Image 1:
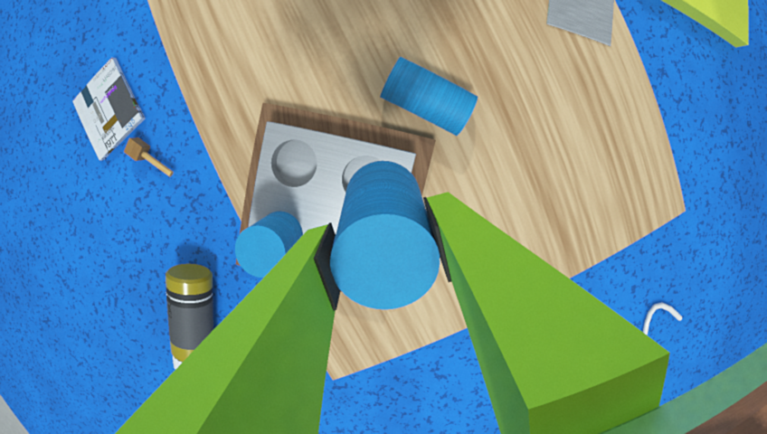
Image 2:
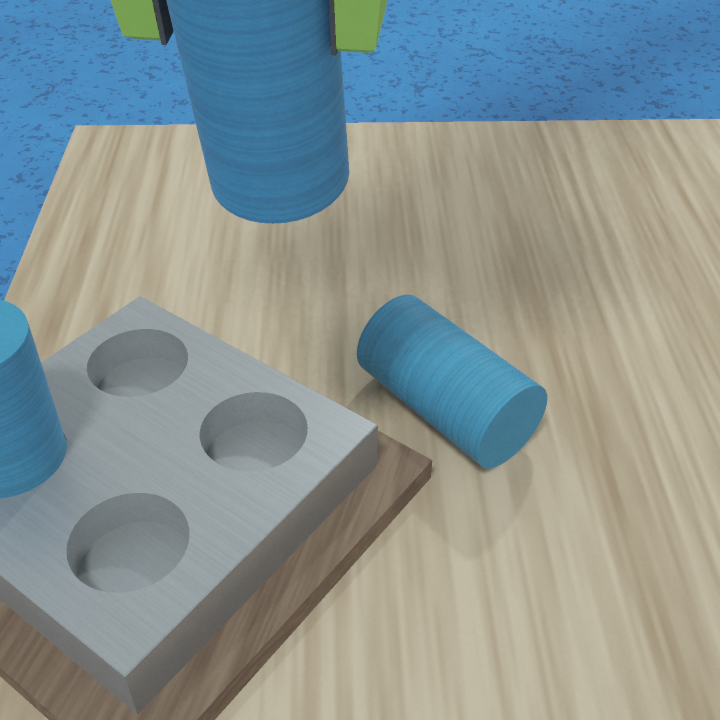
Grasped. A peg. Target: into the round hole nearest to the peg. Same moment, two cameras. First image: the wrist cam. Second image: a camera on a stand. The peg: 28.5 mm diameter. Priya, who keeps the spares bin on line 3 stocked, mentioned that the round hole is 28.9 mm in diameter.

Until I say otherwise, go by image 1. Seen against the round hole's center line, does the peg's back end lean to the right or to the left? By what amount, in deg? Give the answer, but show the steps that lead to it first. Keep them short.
Tip at (383, 196)
50 mm back along its center line: (385, 260)
If it were straight, that would be at (378, 224)
The difference has a component of 6.3 px to the right
At about 3.84 px/mm, that's 6.3 / 3.84 = 1.6 mm
Its back end leans asin(1.6 / 50) = 2° that way, so its tip points to the left
So: right, 2°

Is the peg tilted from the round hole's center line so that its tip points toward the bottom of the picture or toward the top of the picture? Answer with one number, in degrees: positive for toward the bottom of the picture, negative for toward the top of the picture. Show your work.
Tip at (383, 196)
50 mm back along its center line: (385, 260)
If it were straight, that would be at (378, 224)
The difference has a component of 36.6 px toward the bottom of the picture
At about 3.71 px/mm, that's 36.6 / 3.71 = 9.9 mm
Its back end leans asin(9.9 / 50) = 11° that way, so its tip points toward the top of the picture
So: -11

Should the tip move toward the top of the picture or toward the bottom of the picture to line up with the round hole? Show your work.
Tip at (383, 196), round hole at (365, 179)
Gap along the axis ≈ 80.6 mm
Pushed straight in, it lands at (386, 177)
Its miss has a component of 2.6 px toward the top of the picture
Scale that way ≈ 1.68 px/mm
Offset = 2.6 / 1.68 = 1.5 mm
So: down
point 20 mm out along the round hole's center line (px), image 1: (363, 183)
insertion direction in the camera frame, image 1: [0.02, -0.19, 0.98]
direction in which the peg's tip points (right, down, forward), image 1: [-0.01, -0.38, 0.92]
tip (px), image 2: (279, 173)
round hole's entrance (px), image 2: (253, 430)
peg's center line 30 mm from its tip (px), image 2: (260, 45)
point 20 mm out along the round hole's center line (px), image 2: (247, 376)
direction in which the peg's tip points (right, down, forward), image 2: [0.04, 0.59, 0.81]
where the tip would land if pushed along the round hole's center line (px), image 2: (296, 439)
